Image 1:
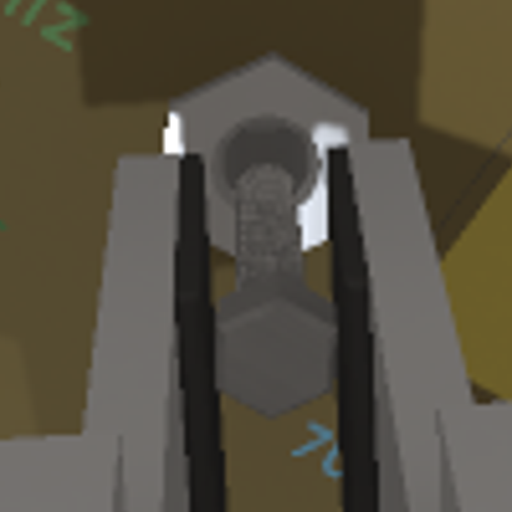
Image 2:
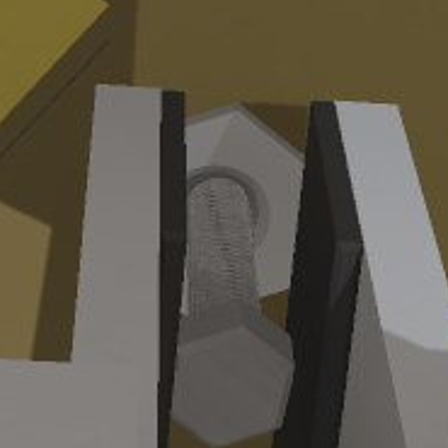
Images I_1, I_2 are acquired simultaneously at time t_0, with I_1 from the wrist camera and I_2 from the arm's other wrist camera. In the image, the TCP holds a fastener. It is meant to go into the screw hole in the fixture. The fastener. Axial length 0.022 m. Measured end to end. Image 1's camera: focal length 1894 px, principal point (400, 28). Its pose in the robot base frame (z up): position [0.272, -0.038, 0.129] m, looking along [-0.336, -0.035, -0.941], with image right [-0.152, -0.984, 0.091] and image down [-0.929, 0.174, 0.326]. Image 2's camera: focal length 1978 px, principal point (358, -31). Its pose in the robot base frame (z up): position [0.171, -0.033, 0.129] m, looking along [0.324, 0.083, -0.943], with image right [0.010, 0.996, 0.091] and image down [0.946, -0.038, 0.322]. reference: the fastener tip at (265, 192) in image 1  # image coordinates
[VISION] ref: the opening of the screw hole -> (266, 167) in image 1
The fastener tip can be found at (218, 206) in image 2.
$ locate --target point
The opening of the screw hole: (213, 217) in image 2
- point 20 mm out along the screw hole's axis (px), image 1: (275, 316)
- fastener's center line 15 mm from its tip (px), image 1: (272, 304)
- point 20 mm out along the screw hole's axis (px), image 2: (222, 386)
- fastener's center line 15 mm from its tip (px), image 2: (224, 328)
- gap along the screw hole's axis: 1.1 mm
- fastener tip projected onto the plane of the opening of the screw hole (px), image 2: (217, 198)
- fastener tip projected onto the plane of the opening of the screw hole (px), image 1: (265, 185)
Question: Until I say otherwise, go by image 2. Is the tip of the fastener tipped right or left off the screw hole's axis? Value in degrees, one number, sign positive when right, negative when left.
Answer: 0
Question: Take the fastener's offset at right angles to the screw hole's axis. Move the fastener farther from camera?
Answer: Yes
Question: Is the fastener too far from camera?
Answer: No
